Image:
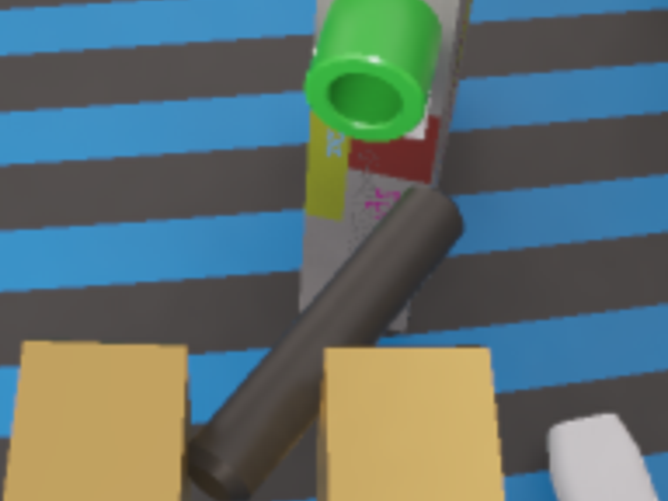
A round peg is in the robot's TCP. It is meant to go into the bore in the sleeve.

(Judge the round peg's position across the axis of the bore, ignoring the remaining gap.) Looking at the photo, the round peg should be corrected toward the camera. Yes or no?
No
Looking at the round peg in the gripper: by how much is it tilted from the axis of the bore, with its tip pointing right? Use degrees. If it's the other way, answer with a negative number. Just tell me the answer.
+22
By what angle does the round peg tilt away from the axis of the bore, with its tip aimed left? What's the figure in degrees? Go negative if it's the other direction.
-22
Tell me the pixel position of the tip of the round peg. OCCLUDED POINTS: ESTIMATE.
(439, 205)
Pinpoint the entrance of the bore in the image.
(364, 101)
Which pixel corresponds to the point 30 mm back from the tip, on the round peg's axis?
(262, 419)
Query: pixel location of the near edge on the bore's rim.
(369, 76)
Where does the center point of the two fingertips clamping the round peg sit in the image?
(255, 394)
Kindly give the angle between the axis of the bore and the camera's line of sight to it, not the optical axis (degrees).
48°
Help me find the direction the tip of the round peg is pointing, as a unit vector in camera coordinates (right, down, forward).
[0.58, -0.56, 0.59]
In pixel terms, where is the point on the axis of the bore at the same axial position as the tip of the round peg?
(340, 188)
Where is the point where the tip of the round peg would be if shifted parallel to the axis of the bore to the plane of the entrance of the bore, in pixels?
(458, 117)
